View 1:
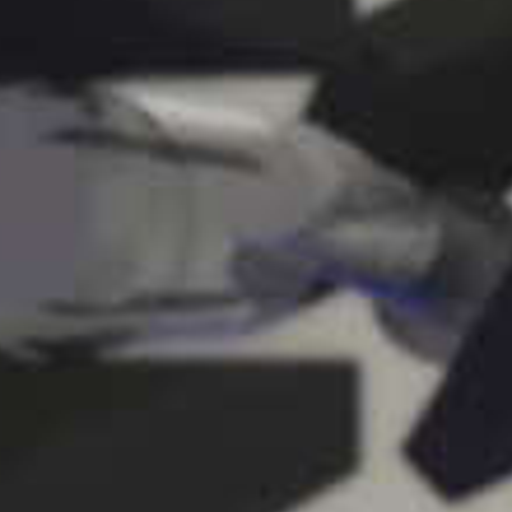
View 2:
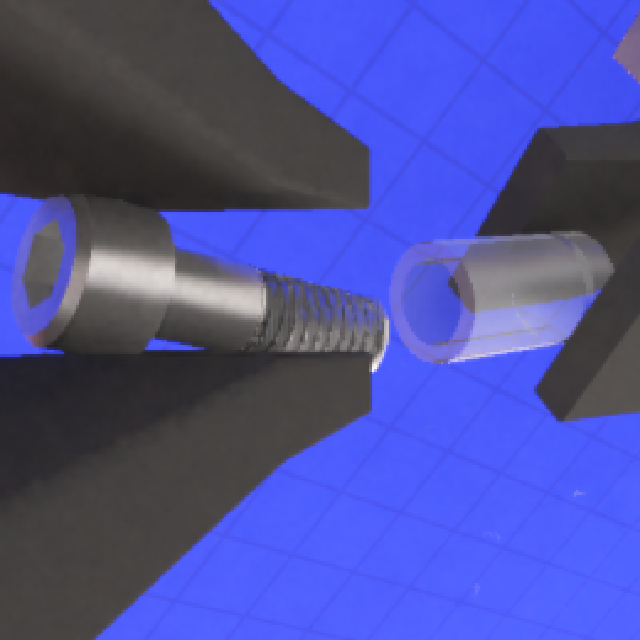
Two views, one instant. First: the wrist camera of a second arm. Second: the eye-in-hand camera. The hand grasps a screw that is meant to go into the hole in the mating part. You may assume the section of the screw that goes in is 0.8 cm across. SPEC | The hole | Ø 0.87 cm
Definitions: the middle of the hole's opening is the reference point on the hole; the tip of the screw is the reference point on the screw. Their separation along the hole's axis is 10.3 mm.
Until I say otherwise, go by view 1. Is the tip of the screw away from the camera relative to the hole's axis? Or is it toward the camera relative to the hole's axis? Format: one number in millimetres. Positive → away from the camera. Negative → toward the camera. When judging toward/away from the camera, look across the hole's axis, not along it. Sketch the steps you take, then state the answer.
View 1: leading end at (273, 181), hole at (214, 228)
View 2: leading end at (364, 338), hole at (431, 303)
Let g be the gap along the axis, d the offset away from view 1's camera, and s the offset downward in view 1
s ≈ -2.9 mm
In view 1 it looks 3.3 mm out along the axis: 0.38 g - 0.92 d - 0.03 s = 3.3
In view 2 it looks 6.6 mm out along the axis: 0.74 g + 0.46 d + 0.5 s = 6.6
Solving: g = 10.4 mm, d = 0.8 mm
=> 0.8
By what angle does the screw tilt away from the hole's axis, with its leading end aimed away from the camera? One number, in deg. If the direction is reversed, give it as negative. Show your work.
Leading end at (273, 181)
20 mm back along its center line: (431, 263)
If it were straight, that would be at (383, 193)
The difference has a component of 56.7 px toward the camera
At about 14.49 px/mm, that's 56.7 / 14.49 = 3.9 mm
Its back end leans asin(3.9 / 20) = 11° that way, so its leading end points away from the camera
=> 11
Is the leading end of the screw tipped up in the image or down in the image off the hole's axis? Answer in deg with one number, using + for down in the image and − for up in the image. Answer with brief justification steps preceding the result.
Leading end at (273, 181)
20 mm back along its center line: (431, 263)
If it were straight, that would be at (383, 193)
The difference has a component of 66.3 px down in the image
At about 15.03 px/mm, that's 66.3 / 15.03 = 4.4 mm
Its back end leans asin(4.4 / 20) = 13° that way, so its leading end points up in the image
=> -13
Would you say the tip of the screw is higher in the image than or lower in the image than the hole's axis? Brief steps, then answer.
Leading end at (273, 181), hole at (214, 228)
Gap along the axis ≈ 10.3 mm
Pushed straight in, it lands at (202, 173)
Its miss has a component of 53.6 px up in the image
Scale that way ≈ 18.8 px/mm
Offset = 53.6 / 18.8 = 2.9 mm
=> higher
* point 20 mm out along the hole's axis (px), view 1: (340, 234)
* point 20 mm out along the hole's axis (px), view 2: (264, 322)
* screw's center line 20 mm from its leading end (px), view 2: (167, 293)
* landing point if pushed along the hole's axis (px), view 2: (444, 327)
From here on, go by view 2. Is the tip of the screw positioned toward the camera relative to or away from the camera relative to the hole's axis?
toward
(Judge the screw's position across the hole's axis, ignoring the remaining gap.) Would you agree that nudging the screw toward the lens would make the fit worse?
Yes
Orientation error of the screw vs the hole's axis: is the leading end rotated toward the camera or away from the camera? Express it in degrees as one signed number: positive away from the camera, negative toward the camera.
-1
